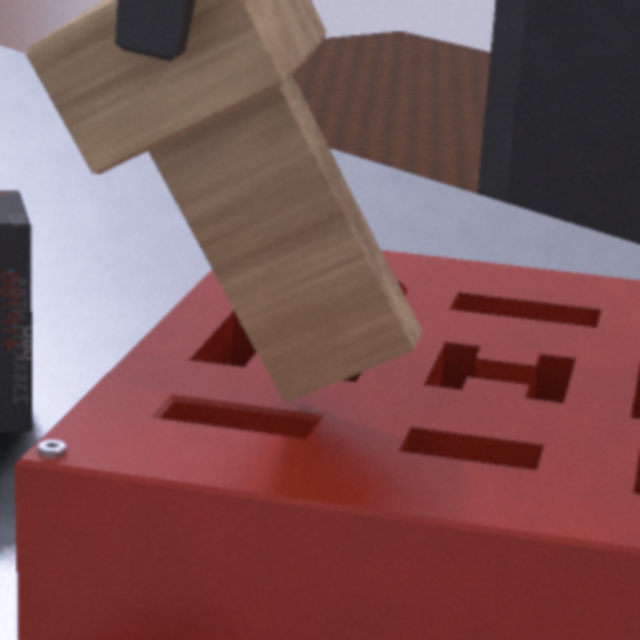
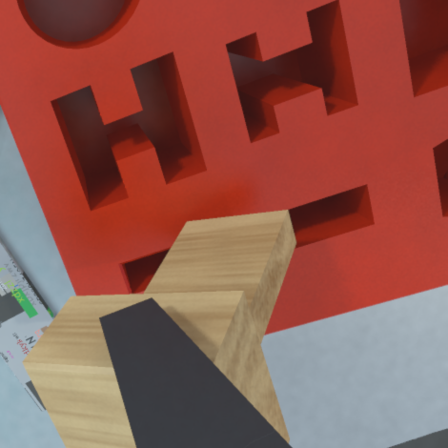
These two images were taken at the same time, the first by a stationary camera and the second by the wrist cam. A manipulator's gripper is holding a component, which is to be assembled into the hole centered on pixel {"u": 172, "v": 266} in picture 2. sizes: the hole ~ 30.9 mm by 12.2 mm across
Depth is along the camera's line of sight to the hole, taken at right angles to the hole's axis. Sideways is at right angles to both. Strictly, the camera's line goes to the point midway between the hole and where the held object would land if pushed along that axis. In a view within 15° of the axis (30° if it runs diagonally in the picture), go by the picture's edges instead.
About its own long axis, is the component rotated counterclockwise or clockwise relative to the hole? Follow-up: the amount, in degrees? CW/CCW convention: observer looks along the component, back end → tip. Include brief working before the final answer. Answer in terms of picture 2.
Across its tip, its midline runs from (191, 236) to (292, 226)
Matched to the hole, that would run from (191, 235) to (292, 227)
So it's rolled about 1° counterclockwise
So: counterclockwise, 1 deg
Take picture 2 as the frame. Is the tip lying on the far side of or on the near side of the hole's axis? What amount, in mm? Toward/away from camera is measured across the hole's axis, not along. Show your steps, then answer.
Picture 2: tip at (239, 231), hole at (172, 266)
Picture 1: tip at (353, 366), hole at (237, 416)
Let g be the gap along the axis, d the offset away from picture 2's camera, and s the offset to the right in picture 2
s ≈ 23.1 mm
In picture 2 it looks -2.3 mm out along the axis: 0.44 g + 0.89 d - 0.11 s = -2.3
In picture 1 it looks 11.1 mm out along the axis: 0.93 g - 0.37 d - 0.01 s = 11.1
Solving: g = 10.3 mm, d = -4.8 mm
So: near side, 4.8 mm
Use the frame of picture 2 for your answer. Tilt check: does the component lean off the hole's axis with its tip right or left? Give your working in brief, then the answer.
Tip at (239, 231)
50 mm back along its center line: (189, 335)
If it were straight, that would be at (302, 309)
The difference has a component of 111.0 px left
At about 4.4 px/mm, that's 111.0 / 4.4 = 25.2 mm
Its back end leans asin(25.2 / 50) = 30° that way, so its tip points right
So: right
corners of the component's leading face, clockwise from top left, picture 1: (296, 382), (421, 330), (413, 350), (284, 403)
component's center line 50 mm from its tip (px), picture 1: (239, 149)
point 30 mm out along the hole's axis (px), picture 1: (243, 275)
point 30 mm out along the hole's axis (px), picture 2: (190, 309)
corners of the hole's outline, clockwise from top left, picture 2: (121, 265), (213, 236), (223, 268), (132, 295)
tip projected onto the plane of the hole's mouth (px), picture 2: (230, 220)
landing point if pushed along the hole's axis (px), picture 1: (350, 413)
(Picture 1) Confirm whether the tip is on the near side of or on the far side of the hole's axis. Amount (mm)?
far side, 4.8 mm
